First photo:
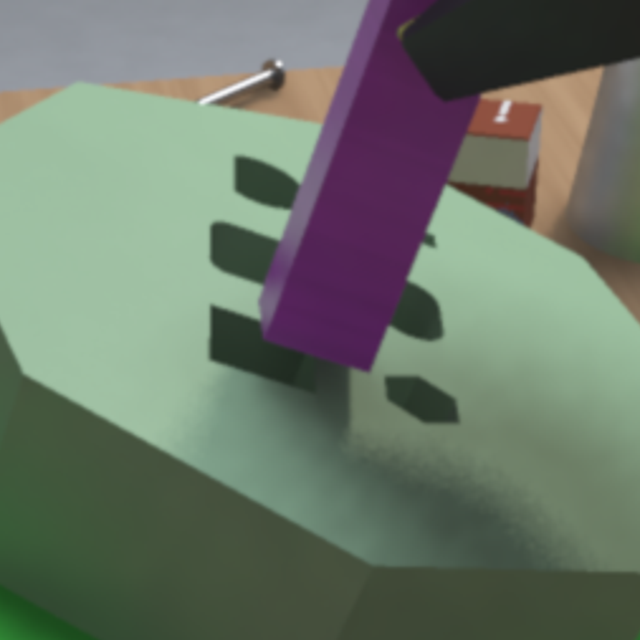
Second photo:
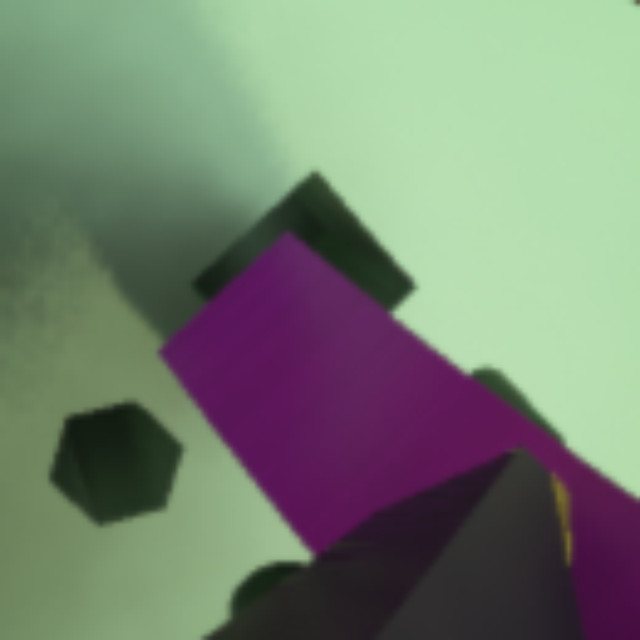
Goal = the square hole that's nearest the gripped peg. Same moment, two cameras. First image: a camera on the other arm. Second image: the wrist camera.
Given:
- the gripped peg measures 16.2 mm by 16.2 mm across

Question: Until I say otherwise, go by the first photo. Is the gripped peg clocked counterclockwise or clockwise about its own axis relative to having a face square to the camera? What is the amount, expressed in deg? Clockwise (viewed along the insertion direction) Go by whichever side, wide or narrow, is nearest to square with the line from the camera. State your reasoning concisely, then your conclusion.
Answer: Across its tip, its midline runs from (260, 319) to (364, 353)
Square to the camera, that would run from (261, 316) to (364, 356)
So it's rolled about 11° counterclockwise
Final answer: 11 degrees counterclockwise

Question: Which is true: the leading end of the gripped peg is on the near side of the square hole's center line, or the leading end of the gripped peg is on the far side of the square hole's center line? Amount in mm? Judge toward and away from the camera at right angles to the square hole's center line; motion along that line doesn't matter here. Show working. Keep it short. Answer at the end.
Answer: The first photo: tip at (312, 336), square hole at (262, 348)
The second photo: tip at (274, 347), square hole at (307, 286)
Let g be the gap along the axis, d the offset away from the first photo's camera, and s the offset to the right in the first photo
s ≈ 6.1 mm
In the first photo it looks 4.5 mm out along the axis: 0.88 g + 0.47 d - 0.01 s = 4.5
In the second photo it looks 1.2 mm out along the axis: 0.37 g + 0.87 d - 0.32 s = 1.2
Solving: g = 4.2 mm, d = 1.8 mm
Final answer: 1.8 mm to the far side

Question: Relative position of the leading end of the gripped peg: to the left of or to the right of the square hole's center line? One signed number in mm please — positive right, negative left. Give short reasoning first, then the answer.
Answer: Tip at (312, 336), square hole at (262, 348)
Gap along the axis ≈ 4.1 mm
Pushed straight in, it lands at (302, 359)
Its miss has a component of 41.6 px right
Scale that way ≈ 6.8 px/mm
Offset = 41.6 / 6.8 = 6.1 mm
Final answer: +6.1

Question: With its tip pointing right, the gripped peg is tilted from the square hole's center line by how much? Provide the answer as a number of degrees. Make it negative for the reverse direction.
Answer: +2

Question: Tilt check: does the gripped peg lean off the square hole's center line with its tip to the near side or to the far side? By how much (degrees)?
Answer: 10 degrees to the near side

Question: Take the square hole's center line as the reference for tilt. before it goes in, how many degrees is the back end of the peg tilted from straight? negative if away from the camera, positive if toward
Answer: -10°

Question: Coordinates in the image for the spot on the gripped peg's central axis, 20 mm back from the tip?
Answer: (361, 210)

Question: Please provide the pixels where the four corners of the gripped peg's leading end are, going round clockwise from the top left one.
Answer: (257, 301), (358, 334), (369, 373), (263, 339)

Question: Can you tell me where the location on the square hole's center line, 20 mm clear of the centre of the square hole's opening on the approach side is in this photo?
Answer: (310, 232)

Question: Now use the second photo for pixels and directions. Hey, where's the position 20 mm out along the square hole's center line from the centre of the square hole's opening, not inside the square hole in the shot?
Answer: (380, 344)

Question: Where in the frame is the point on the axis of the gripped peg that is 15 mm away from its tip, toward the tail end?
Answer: (344, 418)

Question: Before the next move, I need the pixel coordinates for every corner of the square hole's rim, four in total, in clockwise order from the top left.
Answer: (188, 284), (315, 167), (418, 286), (300, 400)

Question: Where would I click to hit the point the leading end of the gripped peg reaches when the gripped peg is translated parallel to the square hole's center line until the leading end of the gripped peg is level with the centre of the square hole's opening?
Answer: (263, 335)
